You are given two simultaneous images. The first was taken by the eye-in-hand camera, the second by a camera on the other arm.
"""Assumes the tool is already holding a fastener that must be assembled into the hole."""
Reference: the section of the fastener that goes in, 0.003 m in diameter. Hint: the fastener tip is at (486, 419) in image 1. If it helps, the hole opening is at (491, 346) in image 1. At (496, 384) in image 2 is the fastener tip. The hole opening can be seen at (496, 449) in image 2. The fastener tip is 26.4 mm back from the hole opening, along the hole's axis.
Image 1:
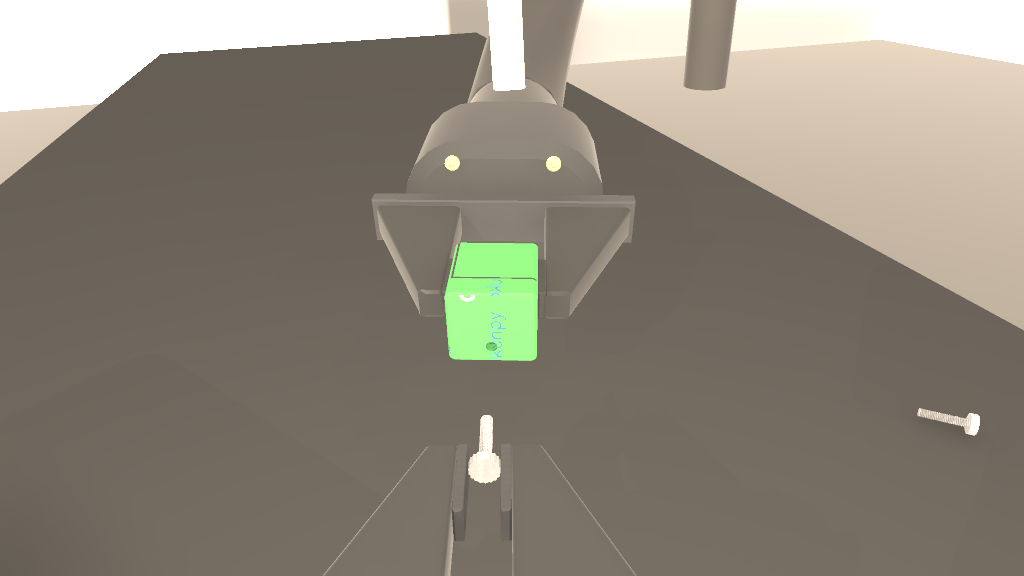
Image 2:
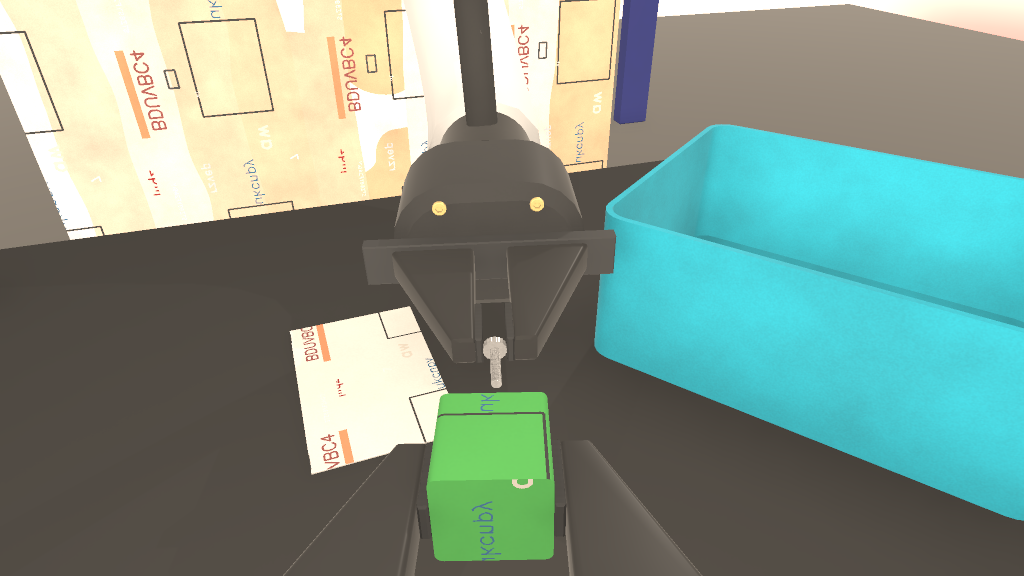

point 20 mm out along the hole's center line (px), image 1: (486, 397)
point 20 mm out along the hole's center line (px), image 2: (498, 396)
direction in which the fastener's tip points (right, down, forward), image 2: [0.05, 0.55, -0.83]
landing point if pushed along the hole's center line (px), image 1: (493, 349)
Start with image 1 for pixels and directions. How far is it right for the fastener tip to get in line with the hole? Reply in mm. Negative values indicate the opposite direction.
-1
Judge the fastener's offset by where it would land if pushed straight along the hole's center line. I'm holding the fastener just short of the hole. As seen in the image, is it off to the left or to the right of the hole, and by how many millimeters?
To the right, 1 mm
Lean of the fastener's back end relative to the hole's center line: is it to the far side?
no
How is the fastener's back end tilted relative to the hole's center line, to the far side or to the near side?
near side
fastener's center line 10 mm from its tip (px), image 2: (495, 360)
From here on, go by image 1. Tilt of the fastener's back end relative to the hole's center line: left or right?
right
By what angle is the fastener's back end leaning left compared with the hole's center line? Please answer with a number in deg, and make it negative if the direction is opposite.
-2
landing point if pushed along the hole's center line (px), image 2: (494, 452)
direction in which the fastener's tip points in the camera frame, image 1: [-0.01, -0.48, 0.88]
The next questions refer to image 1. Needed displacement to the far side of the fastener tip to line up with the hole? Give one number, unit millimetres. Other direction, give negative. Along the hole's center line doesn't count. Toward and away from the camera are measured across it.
-1
